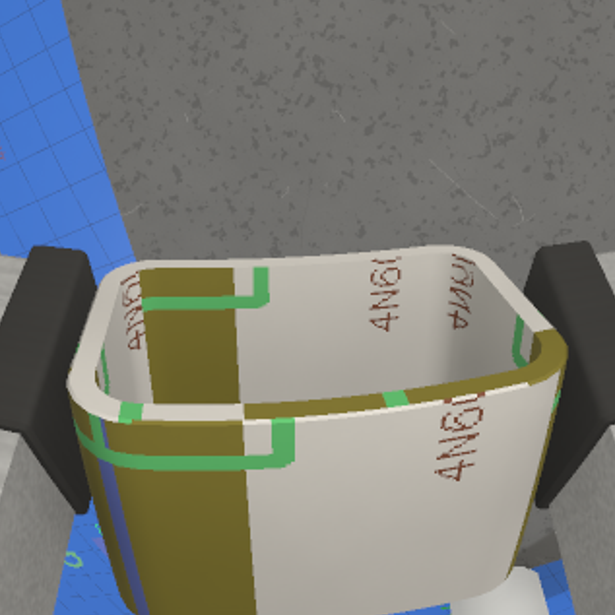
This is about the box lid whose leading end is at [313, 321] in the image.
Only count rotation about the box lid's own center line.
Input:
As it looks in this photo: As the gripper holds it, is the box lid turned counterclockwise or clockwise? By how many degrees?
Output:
Counterclockwise, 6 degrees

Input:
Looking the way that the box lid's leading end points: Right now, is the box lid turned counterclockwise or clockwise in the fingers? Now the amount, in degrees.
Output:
Clockwise, 6 degrees

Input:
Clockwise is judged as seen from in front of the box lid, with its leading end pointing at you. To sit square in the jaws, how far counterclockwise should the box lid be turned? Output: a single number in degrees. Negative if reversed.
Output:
-6

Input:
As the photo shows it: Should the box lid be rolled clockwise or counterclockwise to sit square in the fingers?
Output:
Clockwise
